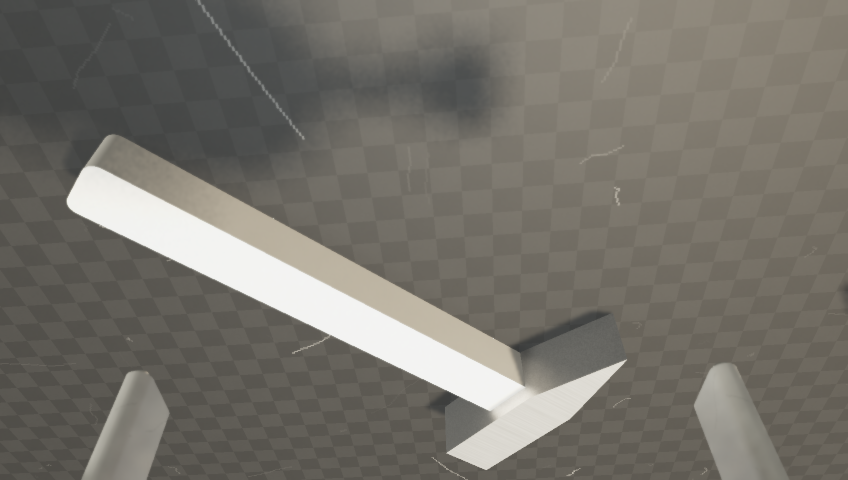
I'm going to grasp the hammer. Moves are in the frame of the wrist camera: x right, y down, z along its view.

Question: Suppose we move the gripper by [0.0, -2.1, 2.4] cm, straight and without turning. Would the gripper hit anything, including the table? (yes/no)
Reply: no

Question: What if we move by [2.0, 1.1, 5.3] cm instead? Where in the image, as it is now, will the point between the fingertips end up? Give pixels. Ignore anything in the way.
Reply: [500, 383]

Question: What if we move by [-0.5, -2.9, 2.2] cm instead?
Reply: [410, 241]

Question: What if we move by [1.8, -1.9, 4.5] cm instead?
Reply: [496, 279]

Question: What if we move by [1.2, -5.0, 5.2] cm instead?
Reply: [472, 167]

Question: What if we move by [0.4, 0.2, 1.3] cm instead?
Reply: [445, 380]

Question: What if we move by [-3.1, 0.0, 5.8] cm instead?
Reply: [322, 340]

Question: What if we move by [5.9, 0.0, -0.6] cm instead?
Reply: [741, 393]

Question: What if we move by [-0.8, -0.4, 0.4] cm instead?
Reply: [393, 363]
